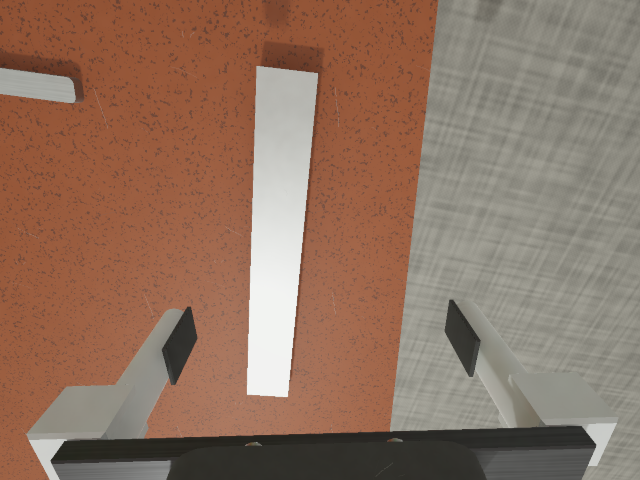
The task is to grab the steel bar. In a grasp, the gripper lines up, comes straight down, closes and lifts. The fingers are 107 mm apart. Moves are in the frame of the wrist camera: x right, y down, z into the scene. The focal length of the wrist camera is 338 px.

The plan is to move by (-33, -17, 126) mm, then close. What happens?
It's held firmly, and lifts cleanly.

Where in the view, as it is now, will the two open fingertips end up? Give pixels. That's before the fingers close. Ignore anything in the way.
(211, 262) and (345, 259)
